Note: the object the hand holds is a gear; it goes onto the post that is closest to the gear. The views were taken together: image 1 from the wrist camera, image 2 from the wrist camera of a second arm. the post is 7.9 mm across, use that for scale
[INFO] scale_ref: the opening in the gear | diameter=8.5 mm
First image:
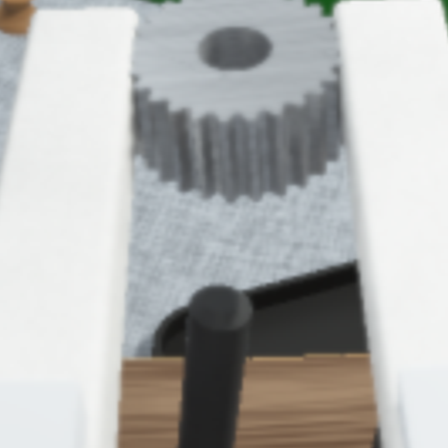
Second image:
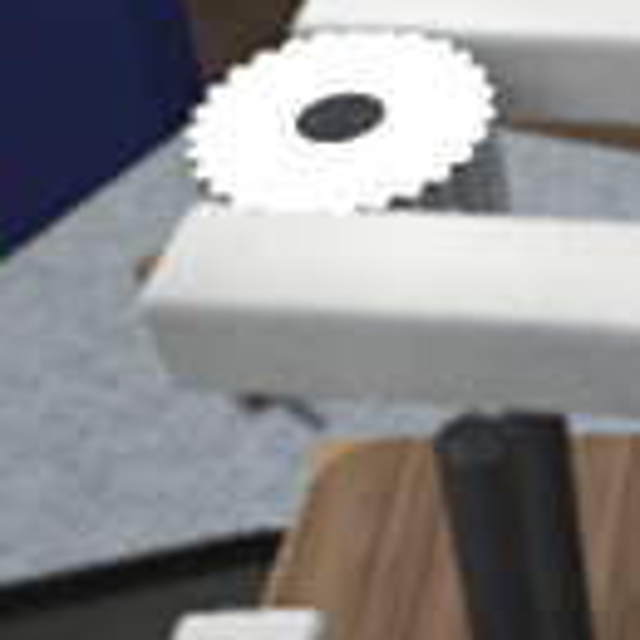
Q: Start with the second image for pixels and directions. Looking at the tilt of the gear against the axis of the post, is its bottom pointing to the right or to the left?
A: right
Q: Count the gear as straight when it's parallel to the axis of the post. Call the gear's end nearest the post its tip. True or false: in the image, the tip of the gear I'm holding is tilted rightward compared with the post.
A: True
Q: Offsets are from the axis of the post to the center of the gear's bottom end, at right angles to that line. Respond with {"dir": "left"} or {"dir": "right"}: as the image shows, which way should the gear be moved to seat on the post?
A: {"dir": "right"}
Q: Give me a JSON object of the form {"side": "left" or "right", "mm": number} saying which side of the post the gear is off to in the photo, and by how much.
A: {"side": "left", "mm": 5.9}
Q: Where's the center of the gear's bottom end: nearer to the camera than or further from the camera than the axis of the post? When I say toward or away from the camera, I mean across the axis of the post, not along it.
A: further
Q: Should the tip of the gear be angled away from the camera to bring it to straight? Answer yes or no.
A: no
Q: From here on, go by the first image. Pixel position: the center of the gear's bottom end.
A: (240, 129)
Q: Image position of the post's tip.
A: (221, 298)
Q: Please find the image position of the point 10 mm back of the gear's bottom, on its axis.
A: (235, 62)
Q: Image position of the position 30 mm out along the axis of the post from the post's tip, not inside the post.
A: (242, 117)
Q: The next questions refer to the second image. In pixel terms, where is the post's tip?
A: (471, 426)
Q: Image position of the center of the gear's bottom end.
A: (369, 223)
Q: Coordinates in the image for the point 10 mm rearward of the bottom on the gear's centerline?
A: (345, 135)
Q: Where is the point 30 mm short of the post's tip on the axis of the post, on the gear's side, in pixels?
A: (427, 160)
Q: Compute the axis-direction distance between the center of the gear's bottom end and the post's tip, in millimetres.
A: 22.8
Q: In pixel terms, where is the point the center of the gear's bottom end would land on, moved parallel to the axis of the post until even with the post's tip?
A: (408, 419)
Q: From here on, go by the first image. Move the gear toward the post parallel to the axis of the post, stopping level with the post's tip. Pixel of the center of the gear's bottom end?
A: (225, 262)
